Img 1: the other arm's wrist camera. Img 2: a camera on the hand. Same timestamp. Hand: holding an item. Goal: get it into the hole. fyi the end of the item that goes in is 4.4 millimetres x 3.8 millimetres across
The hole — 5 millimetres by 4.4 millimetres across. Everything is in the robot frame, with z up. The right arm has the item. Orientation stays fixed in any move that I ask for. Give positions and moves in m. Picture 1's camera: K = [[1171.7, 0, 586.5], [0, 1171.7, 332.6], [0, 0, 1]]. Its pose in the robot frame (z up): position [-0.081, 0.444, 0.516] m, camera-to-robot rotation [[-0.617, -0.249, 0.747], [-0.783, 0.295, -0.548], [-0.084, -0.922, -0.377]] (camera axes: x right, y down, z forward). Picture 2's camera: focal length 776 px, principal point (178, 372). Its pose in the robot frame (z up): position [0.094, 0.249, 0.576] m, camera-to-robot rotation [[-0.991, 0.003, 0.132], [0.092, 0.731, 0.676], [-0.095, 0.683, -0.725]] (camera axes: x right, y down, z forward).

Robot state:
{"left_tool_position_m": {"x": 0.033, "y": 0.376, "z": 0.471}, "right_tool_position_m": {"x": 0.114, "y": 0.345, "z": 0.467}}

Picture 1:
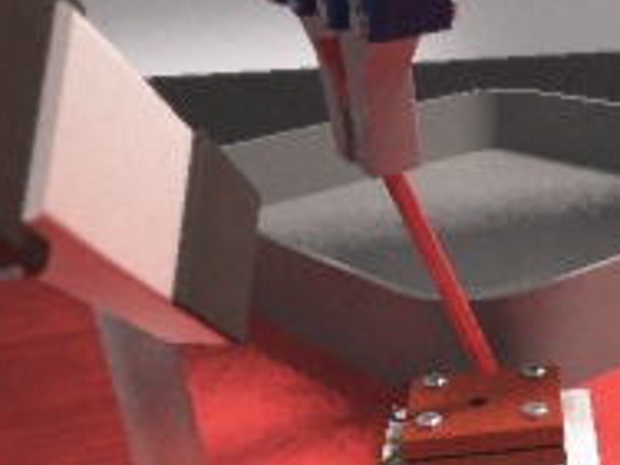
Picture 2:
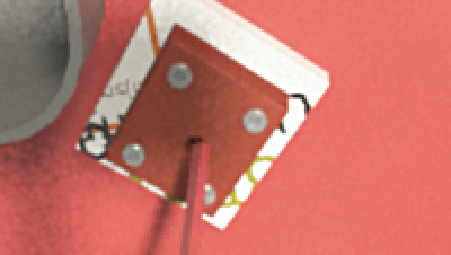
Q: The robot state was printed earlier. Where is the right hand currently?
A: {"x": 0.114, "y": 0.345, "z": 0.467}
